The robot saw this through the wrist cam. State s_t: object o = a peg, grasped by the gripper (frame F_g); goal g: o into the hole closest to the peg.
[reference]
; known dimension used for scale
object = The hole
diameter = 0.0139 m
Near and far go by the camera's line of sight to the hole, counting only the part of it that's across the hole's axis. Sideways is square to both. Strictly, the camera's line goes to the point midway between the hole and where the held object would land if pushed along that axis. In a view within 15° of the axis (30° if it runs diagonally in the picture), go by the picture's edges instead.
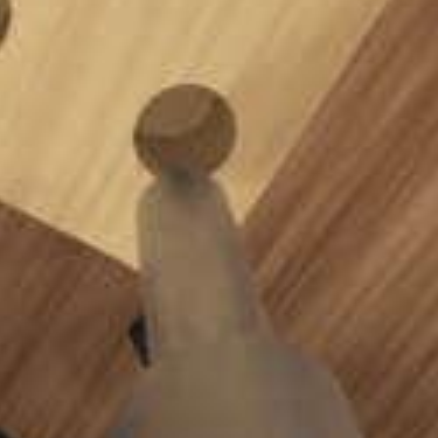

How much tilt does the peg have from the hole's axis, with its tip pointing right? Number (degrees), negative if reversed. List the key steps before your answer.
Tip at [182, 215]
50 mm back along its center line: [222, 401]
If it were straight, that would be at [239, 401]
The difference has a component of 16.4 px left
At about 10.9 px/mm, that's 16.4 / 10.9 = 1.5 mm
Its back end leans asin(1.5 / 50) = 2° that way, so its tip points right
Answer: 2

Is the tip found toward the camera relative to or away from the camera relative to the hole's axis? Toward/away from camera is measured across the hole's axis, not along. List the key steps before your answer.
Tip at [182, 215], hole at [184, 135]
Gap along the axis ≈ 9.8 mm
Pushed straight in, it lands at [175, 191]
Its miss has a component of 48.7 px away from the camera
Scale that way ≈ 7.0 px/mm
Offset = 48.7 / 7.0 = 7.0 mm
Answer: away

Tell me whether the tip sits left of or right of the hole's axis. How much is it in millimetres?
left, 3.6 mm
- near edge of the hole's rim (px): [168, 87]
